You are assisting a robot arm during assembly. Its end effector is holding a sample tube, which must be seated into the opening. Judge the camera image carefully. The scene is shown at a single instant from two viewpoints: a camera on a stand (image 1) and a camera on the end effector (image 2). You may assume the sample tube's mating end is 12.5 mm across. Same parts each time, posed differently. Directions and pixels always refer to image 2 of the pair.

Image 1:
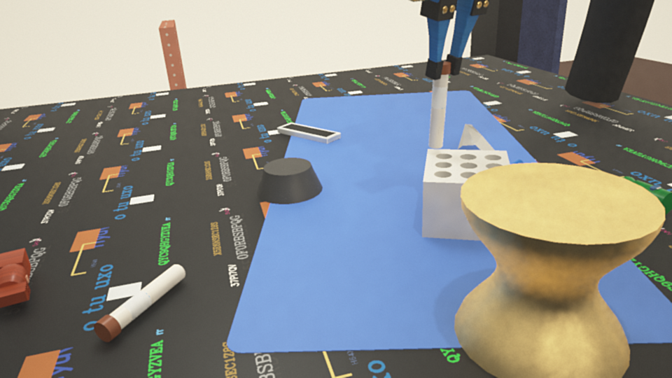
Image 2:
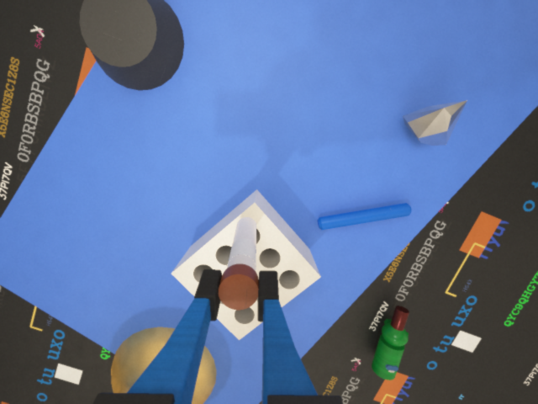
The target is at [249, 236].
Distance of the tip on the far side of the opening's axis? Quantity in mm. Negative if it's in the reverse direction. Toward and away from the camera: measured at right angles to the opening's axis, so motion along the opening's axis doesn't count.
-8.9
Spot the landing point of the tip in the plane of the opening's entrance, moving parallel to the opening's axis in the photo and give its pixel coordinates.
[247, 222]
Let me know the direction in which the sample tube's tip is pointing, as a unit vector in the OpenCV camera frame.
[-0.04, -0.25, 0.97]

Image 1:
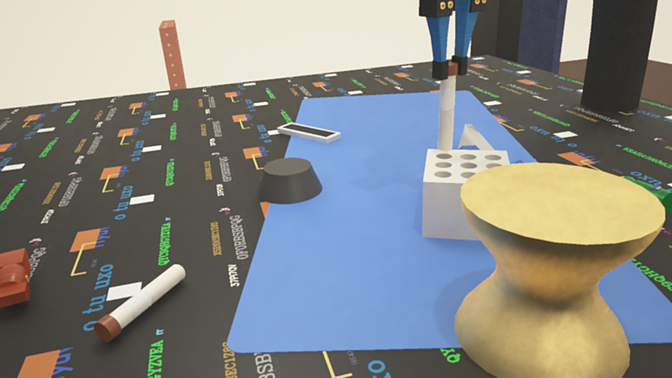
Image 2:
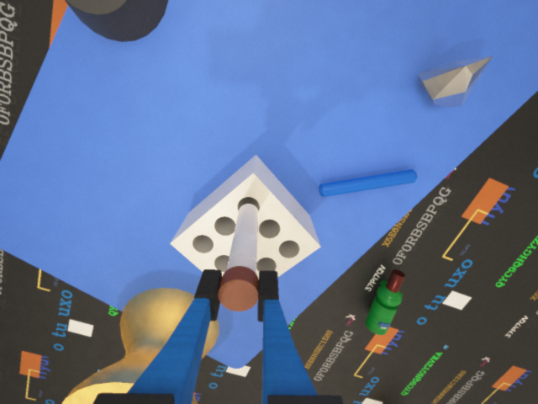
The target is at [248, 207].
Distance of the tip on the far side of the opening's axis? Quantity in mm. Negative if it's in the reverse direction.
0.3
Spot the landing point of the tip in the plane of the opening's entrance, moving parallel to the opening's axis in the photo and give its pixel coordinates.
[249, 207]
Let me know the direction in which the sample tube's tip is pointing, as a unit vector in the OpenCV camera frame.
[-0.02, -0.39, 0.92]

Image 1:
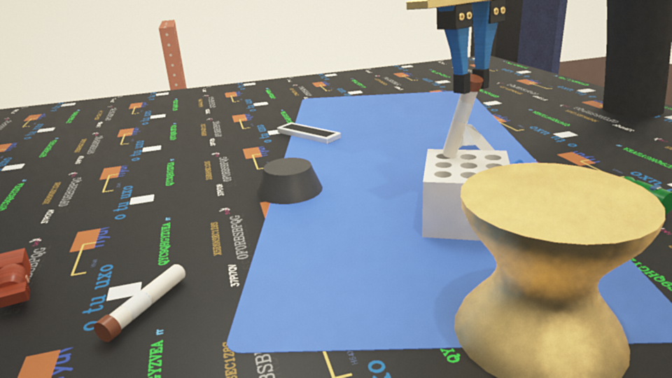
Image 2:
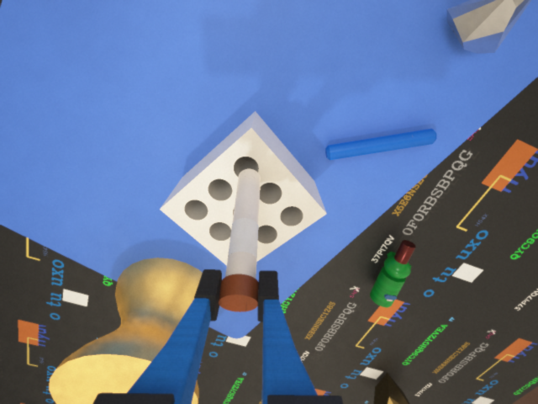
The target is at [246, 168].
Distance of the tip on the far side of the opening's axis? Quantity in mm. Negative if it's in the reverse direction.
3.5
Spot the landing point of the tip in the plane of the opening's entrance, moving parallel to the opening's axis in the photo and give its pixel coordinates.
[249, 175]
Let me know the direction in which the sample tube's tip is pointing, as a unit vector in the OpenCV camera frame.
[0.01, -0.71, 0.70]
